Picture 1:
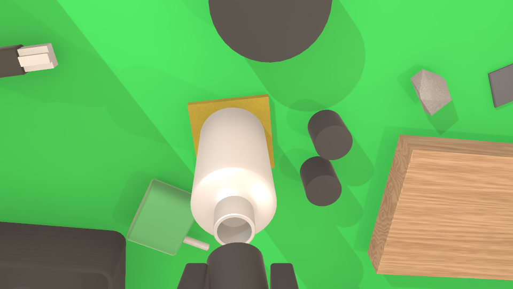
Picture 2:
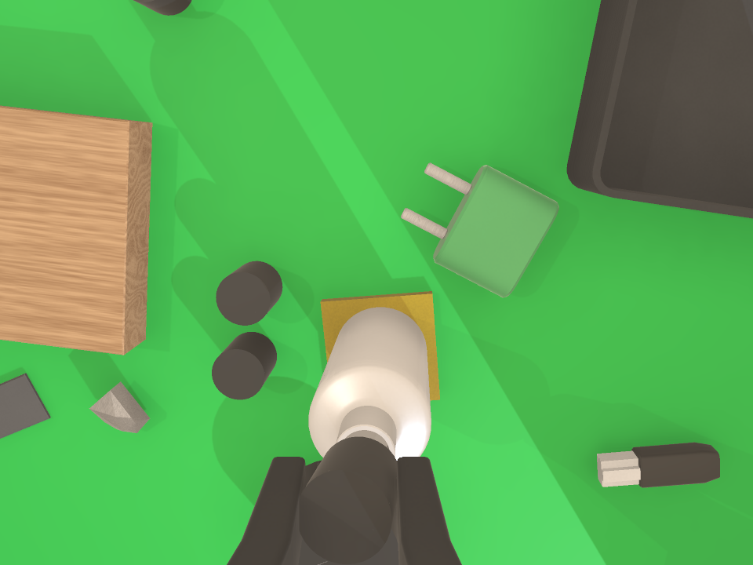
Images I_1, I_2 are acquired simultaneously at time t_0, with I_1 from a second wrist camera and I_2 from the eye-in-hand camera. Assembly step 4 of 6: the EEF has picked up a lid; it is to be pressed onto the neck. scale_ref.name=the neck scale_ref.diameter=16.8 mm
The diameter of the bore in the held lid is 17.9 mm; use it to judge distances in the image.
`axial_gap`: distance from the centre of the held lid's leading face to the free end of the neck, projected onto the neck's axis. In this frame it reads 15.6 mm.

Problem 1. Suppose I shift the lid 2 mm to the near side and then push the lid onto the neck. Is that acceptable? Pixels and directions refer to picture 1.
Not yet. Tilt the lid's tail end 4° left and 8° to the near side, pivoting on its leading end. Then make that move, and slide it straight on.

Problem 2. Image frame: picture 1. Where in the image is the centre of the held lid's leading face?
(234, 261)

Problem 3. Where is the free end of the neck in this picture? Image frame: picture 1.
(234, 231)

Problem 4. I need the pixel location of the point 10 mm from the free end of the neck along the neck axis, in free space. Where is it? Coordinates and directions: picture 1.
(234, 248)

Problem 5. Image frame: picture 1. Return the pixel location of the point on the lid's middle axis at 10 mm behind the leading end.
(237, 284)

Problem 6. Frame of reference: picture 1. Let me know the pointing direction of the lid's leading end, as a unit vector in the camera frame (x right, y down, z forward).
[-0.13, -0.56, 0.82]

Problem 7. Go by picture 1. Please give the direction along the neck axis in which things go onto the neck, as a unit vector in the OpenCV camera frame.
[-0.06, -0.43, 0.90]

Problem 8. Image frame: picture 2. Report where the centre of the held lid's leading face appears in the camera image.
(360, 476)

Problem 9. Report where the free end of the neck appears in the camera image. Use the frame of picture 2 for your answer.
(364, 453)

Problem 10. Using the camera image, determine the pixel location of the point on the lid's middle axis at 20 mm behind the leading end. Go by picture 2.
(346, 510)

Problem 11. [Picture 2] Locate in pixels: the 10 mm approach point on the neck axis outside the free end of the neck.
(361, 471)

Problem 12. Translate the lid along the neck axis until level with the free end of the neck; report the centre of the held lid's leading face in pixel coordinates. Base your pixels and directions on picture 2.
(364, 447)

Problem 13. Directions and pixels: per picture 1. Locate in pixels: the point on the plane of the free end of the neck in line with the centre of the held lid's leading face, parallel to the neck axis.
(234, 235)
